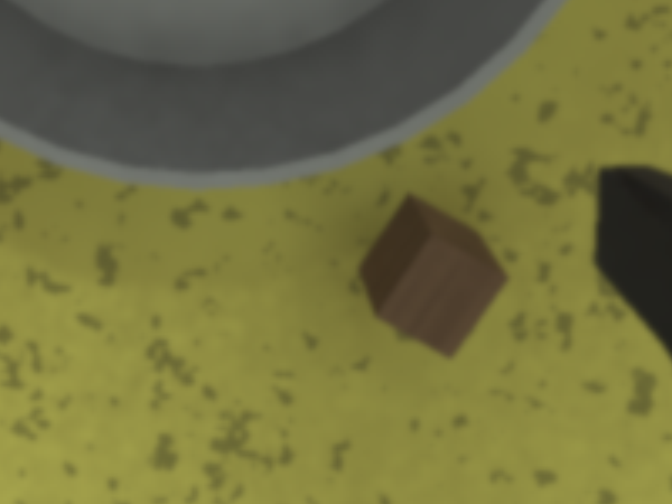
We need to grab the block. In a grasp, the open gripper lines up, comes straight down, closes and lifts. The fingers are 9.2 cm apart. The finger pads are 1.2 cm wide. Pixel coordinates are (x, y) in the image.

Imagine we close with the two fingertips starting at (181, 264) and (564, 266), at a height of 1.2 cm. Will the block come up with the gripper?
Yes.
